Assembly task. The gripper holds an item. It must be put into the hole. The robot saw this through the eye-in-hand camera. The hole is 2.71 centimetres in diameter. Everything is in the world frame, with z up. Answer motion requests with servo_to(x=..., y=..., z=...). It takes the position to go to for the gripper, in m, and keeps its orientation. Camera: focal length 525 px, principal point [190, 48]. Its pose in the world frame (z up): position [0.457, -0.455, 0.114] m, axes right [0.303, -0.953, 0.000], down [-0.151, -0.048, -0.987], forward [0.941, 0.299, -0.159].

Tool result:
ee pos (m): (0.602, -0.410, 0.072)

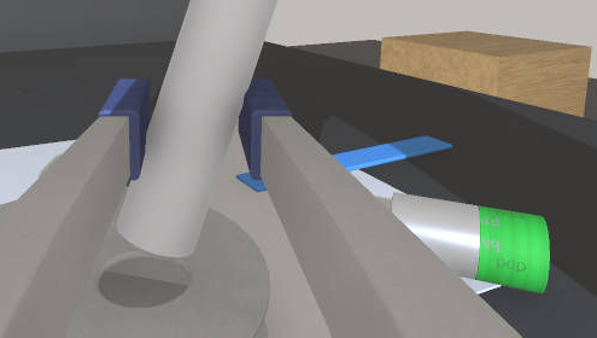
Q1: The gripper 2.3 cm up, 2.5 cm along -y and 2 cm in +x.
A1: servo_to(x=0.622, y=-0.435, z=0.095)
